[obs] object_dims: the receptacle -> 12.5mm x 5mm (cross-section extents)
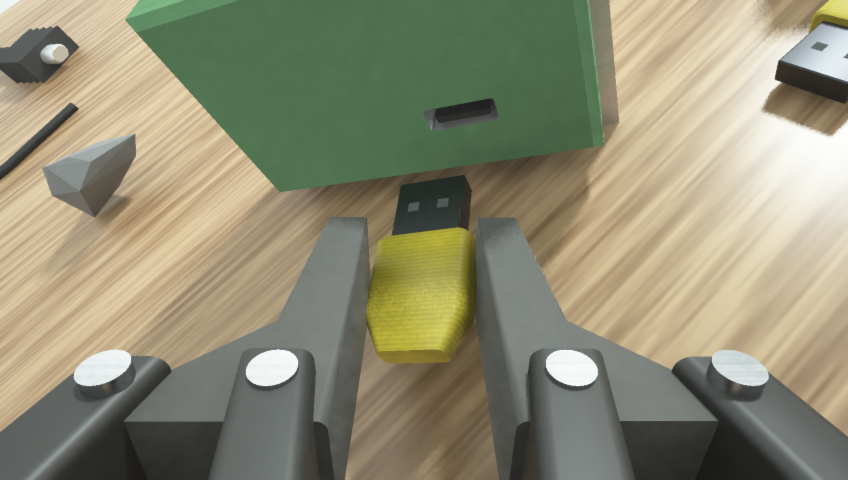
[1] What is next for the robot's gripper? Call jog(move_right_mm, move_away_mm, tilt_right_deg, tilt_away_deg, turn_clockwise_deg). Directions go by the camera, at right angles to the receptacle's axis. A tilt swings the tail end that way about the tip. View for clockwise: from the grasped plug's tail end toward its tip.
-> jog(2.5, -9.1, -1, 1, 1)
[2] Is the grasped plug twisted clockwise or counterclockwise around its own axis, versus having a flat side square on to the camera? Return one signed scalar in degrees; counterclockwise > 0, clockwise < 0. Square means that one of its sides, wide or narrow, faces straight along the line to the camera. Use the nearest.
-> +25.1
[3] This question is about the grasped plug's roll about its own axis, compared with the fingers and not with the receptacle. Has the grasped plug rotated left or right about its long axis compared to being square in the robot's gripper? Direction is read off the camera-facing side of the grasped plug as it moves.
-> left
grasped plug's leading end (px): [436, 187]
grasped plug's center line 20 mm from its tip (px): [422, 286]
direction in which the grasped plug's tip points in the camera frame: [0.12, -0.83, 0.55]
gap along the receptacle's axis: 9.0 mm
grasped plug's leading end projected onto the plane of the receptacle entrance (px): [441, 149]
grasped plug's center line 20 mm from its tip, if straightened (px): [421, 286]
